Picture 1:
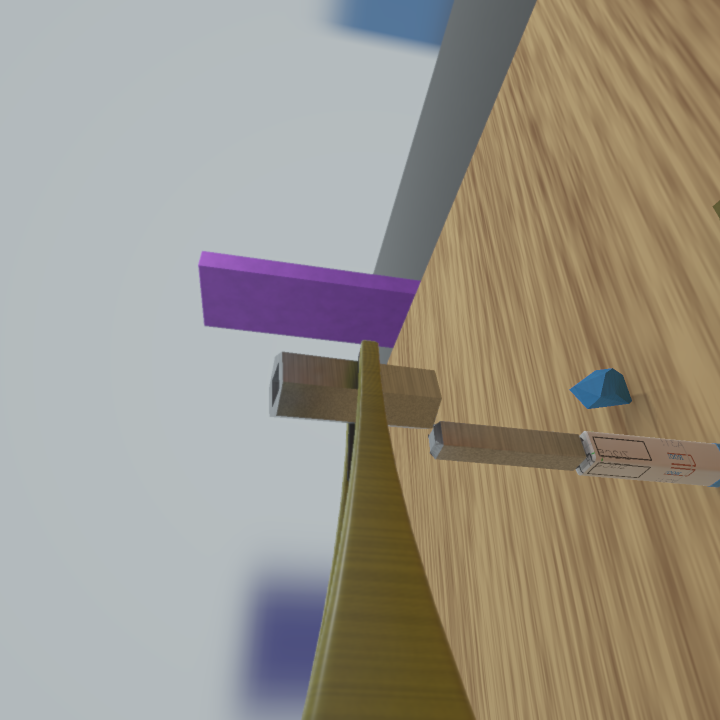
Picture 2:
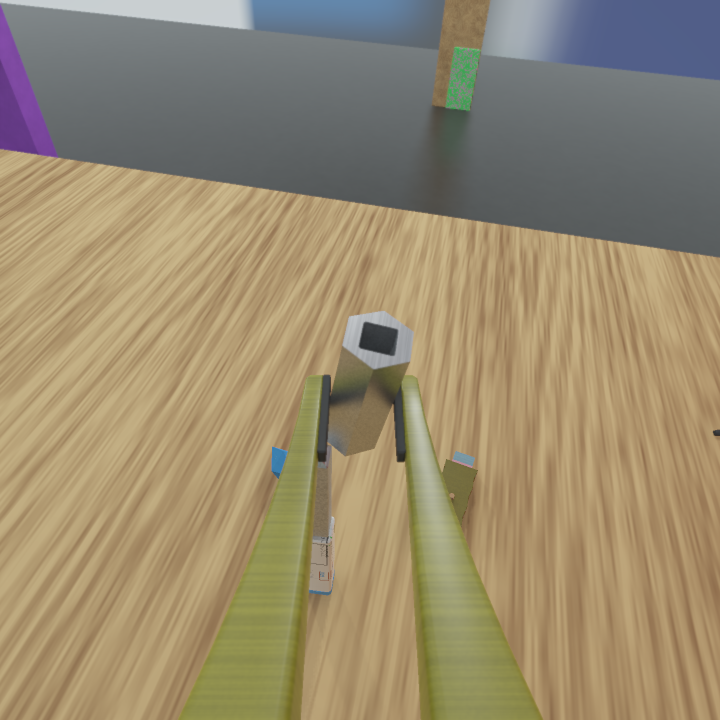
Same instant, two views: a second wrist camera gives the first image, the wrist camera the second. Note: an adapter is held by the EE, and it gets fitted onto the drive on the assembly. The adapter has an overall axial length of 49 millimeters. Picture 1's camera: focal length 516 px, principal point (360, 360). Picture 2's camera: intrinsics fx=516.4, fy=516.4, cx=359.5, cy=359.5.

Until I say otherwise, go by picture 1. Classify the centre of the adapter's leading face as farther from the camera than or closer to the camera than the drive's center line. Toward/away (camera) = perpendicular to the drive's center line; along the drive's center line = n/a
closer

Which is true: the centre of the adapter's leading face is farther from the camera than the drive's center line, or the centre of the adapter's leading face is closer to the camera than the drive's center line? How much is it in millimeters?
closer, 4 mm

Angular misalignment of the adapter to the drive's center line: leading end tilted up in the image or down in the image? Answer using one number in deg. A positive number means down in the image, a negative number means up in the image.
0

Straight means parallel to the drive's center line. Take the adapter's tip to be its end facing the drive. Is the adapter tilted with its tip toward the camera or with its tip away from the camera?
It's tilted 11° with its tip away from the camera.

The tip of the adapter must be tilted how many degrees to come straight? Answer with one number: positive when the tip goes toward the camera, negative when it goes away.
+11°

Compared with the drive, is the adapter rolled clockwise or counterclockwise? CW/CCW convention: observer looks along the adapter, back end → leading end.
clockwise

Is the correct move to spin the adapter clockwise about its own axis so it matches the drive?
no
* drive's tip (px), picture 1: (431, 439)
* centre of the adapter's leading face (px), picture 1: (426, 400)
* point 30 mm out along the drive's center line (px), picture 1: (341, 431)
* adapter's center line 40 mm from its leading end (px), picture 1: (305, 387)
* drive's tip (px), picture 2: (316, 451)
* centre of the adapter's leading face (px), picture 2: (350, 429)
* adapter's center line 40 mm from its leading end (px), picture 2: (372, 358)
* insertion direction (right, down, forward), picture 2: [-0.04, 0.71, 0.70]
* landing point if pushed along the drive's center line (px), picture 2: (350, 436)
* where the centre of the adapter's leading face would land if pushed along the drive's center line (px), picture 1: (438, 401)

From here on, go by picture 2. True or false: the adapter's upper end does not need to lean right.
true

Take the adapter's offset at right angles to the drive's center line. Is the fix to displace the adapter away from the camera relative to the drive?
No

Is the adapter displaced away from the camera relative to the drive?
Yes
